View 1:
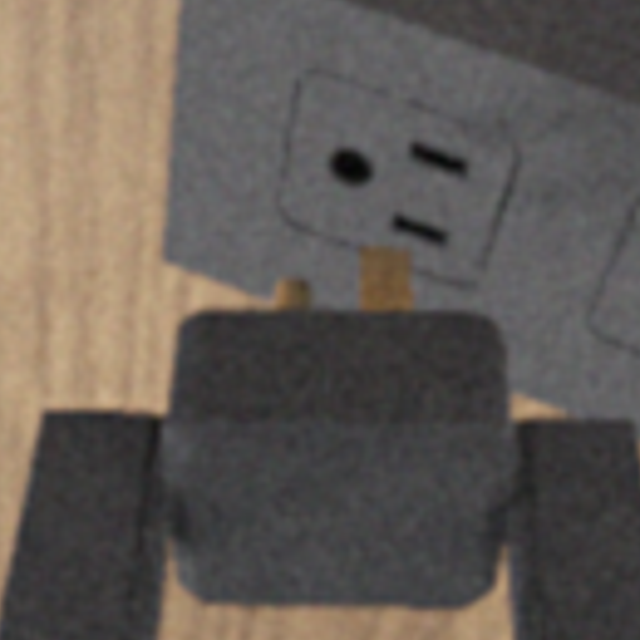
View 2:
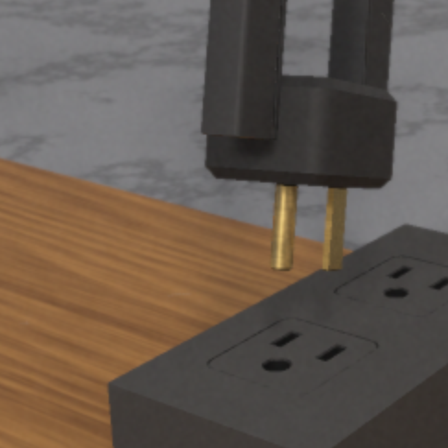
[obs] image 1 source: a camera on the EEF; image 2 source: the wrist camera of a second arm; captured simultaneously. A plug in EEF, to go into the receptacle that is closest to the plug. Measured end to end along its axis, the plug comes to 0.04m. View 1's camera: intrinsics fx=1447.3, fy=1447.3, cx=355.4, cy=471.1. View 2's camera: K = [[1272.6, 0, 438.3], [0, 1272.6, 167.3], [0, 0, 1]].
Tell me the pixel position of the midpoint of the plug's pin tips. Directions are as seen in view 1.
(341, 289)
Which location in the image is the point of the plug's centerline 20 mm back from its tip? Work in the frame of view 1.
(339, 402)
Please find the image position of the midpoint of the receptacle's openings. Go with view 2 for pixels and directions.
(294, 354)
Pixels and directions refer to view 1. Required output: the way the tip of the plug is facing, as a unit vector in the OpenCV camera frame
[0.00, -0.73, 0.68]
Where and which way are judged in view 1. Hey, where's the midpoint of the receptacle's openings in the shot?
(392, 183)
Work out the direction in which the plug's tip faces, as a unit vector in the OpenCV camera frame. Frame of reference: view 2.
[-0.07, 1.00, -0.01]
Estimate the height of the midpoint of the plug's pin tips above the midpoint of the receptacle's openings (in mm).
20.5
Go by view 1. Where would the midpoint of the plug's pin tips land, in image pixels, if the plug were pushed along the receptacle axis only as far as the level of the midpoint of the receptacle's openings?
(392, 188)
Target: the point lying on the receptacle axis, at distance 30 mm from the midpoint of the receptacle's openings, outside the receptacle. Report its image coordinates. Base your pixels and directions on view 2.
(289, 226)
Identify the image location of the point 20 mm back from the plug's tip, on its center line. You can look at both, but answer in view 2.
(301, 175)
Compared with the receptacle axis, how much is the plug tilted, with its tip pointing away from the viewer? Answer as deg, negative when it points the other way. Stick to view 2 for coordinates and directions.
-18
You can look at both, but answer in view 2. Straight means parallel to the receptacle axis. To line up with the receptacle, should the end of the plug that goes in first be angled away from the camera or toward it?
away
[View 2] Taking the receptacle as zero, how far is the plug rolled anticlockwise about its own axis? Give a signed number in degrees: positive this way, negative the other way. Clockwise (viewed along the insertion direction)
9
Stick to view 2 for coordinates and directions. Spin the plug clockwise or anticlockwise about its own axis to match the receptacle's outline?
Clockwise
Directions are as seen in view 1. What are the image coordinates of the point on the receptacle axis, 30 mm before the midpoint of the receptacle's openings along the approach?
(314, 337)
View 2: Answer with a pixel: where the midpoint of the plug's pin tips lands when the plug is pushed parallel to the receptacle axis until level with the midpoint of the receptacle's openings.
(297, 354)
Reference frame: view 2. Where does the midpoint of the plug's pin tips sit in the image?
(294, 268)
